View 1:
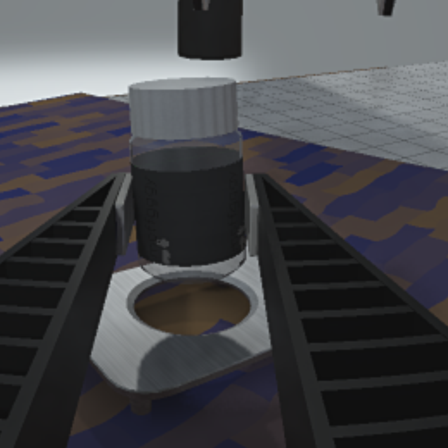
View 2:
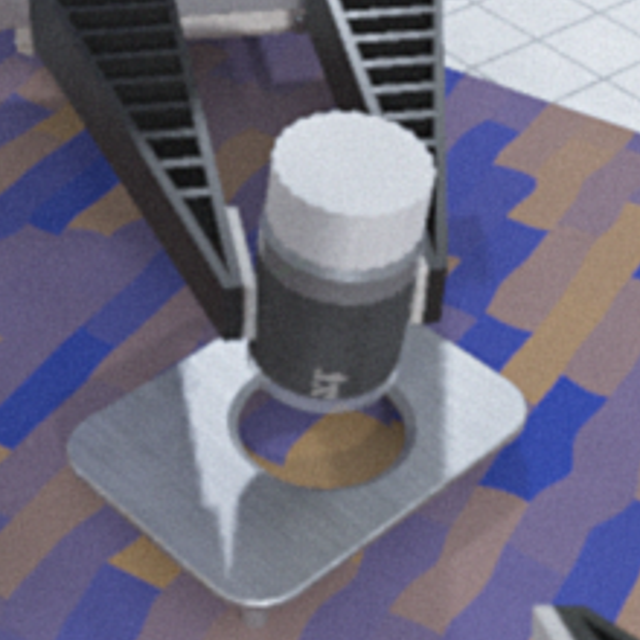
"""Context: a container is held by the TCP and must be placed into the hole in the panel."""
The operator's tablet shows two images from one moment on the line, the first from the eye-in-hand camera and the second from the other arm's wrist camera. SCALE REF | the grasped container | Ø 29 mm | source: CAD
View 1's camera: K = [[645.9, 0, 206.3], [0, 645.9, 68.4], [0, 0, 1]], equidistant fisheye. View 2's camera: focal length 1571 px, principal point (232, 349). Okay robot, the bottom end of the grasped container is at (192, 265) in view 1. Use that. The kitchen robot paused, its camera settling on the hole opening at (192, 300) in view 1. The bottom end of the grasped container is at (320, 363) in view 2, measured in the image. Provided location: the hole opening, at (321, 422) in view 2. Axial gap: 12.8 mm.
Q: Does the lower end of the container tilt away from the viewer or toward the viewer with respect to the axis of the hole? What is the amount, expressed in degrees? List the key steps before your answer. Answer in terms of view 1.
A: If it were straight, the container would be seen about 63° from end-on
It's seen about 68° from end-on
Its top leans 68 - 63 = 5° away from the viewer, so its lower end points toward the viewer
Final answer: Toward, 5°

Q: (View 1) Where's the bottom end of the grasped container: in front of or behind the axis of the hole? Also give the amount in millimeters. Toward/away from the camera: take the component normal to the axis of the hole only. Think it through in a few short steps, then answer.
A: View 1: lower end at (192, 265), hole at (192, 300)
View 2: lower end at (320, 363), hole at (321, 422)
Let g be the gap along the axis, d the offset away from view 1's camera, and s the offset to the right in view 1
s ≈ 0.3 mm
In view 1 it looks 9.6 mm out along the axis: 0.87 g + 0.5 d = 9.6
In view 2 it looks 11.1 mm out along the axis: 0.71 g - 0.67 d - 0.19 s = 11.1
Solving: g = 12.8 mm, d = -3.1 mm
Final answer: In front, 3.1 mm

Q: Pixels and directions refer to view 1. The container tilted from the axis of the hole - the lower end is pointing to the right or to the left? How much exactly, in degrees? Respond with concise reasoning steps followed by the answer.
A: Lower end at (192, 265)
30 mm back along its center line: (186, 157)
If it were straight, that would be at (192, 160)
The difference has a component of 5.7 px to the left
At about 3.9 px/mm, that's 5.7 / 3.9 = 1.5 mm
Its top leans asin(1.5 / 30) = 3° that way, so its lower end points to the right
Final answer: Right, 3°
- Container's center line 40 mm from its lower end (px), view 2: (346, 205)
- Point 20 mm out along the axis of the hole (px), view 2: (327, 345)
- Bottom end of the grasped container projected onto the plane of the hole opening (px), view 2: (317, 411)
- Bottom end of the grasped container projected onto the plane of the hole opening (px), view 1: (193, 305)

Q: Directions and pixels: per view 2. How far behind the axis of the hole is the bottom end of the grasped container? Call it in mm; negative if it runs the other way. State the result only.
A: 2.8

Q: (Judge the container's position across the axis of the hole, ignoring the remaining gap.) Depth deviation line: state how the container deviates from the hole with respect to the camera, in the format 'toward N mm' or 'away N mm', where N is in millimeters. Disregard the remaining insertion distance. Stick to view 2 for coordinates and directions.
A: away 2.8 mm
